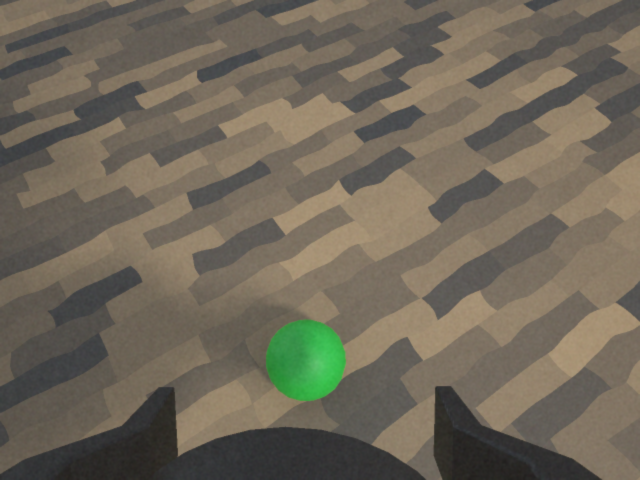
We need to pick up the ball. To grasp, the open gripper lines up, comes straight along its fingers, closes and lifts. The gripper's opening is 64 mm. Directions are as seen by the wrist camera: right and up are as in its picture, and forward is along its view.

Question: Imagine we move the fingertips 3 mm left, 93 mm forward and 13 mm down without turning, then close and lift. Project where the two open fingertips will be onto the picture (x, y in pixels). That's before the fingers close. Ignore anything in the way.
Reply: (227, 376) and (379, 376)

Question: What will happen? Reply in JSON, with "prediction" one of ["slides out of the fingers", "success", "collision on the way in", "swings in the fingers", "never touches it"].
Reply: {"prediction": "slides out of the fingers"}

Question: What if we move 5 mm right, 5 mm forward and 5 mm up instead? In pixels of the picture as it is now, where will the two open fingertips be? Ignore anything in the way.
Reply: (199, 396) and (447, 395)

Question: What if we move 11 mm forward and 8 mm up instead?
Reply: (187, 380) and (425, 379)
